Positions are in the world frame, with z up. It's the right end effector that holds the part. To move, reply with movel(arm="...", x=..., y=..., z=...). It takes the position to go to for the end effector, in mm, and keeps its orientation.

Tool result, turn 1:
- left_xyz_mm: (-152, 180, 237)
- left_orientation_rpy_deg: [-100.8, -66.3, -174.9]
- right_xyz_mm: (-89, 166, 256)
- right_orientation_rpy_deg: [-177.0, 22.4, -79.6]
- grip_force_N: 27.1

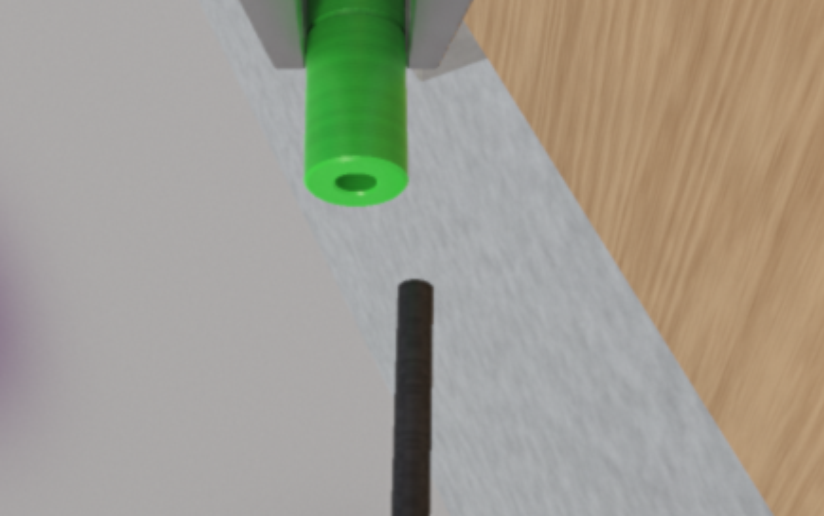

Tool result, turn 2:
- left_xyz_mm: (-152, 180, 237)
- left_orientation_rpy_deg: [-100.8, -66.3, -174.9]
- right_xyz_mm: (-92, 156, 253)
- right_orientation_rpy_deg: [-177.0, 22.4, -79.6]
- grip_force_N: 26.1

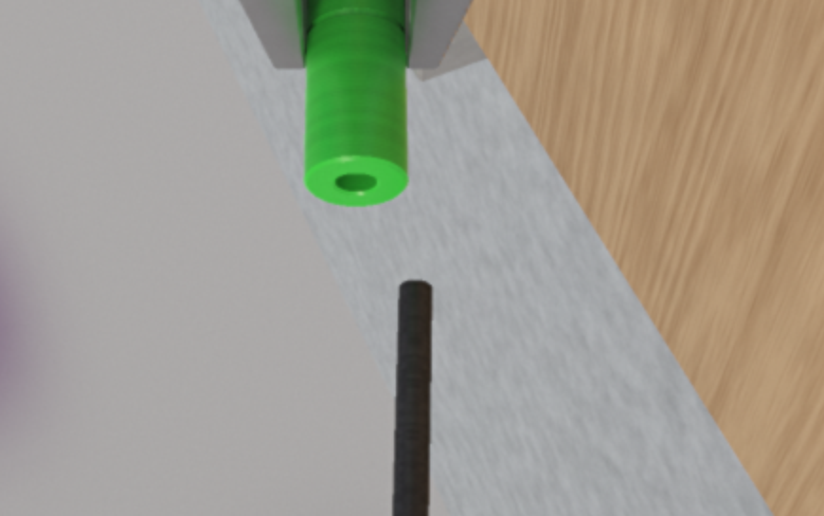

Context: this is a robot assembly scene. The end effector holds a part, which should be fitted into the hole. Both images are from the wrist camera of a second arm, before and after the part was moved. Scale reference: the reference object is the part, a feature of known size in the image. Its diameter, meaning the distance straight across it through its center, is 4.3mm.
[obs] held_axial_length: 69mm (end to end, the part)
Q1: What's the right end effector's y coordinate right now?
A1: 156
